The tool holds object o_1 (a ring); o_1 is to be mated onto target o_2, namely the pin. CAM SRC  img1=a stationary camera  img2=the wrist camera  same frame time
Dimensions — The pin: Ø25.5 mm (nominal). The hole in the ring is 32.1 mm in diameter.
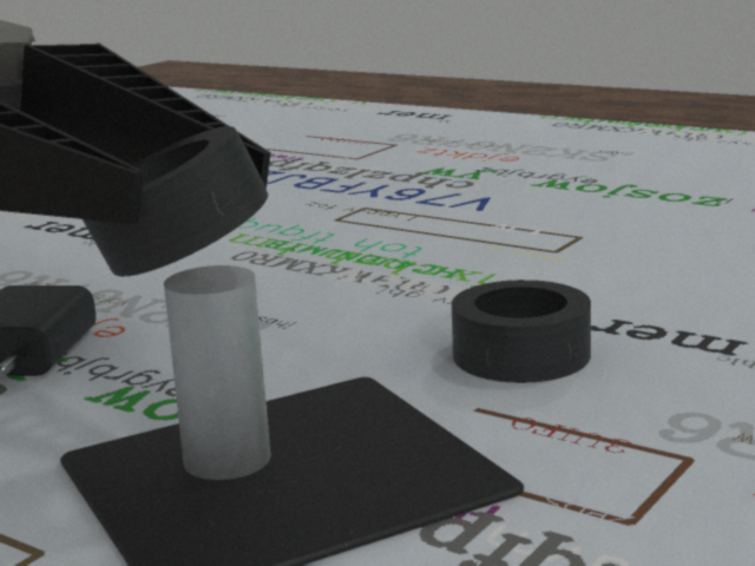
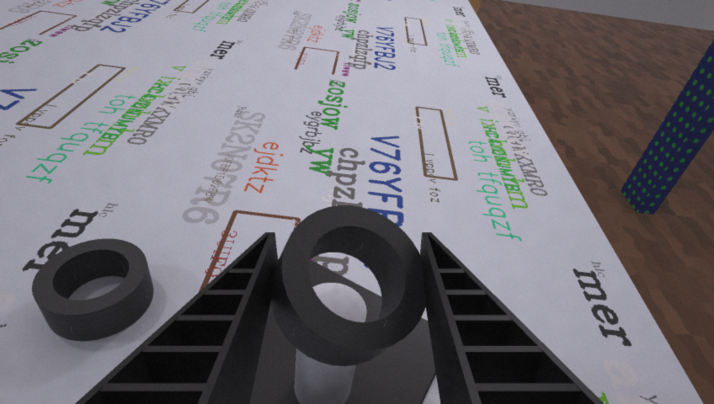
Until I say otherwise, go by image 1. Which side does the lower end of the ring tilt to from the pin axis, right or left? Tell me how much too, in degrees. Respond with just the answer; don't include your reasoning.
Right, 22 degrees

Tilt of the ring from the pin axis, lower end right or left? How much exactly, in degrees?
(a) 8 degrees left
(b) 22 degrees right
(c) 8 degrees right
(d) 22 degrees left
b

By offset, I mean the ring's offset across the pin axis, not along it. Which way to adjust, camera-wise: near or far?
Near.

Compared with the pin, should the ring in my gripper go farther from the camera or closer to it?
It should go closer to the camera.

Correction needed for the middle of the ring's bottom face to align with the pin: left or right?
Right

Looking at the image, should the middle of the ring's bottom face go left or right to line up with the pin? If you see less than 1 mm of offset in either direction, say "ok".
Right
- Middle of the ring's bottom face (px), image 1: (190, 232)
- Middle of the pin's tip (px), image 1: (209, 279)
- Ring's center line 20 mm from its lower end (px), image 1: (156, 168)
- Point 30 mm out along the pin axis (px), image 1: (199, 174)
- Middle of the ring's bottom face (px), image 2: (339, 294)
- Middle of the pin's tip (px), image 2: (333, 308)
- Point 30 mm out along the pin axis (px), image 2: (340, 252)
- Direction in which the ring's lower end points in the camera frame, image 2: [-0.34, 0.52, 0.79]
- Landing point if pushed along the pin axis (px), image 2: (335, 318)
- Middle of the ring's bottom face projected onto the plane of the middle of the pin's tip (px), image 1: (195, 278)
